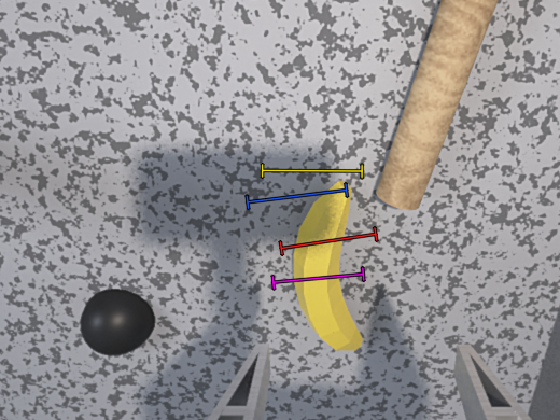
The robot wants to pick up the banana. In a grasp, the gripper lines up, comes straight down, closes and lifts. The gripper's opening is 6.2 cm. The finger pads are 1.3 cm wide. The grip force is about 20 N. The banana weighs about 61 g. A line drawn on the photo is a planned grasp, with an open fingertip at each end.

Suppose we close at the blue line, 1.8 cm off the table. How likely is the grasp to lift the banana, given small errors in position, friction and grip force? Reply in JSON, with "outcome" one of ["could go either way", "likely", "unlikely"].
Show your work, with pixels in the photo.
Open fingertips: (247, 202) and (346, 190)
Way in: clear.
Between the pads: nothing. They close 0.4 cm to the side of it.
Answer: {"outcome": "unlikely"}
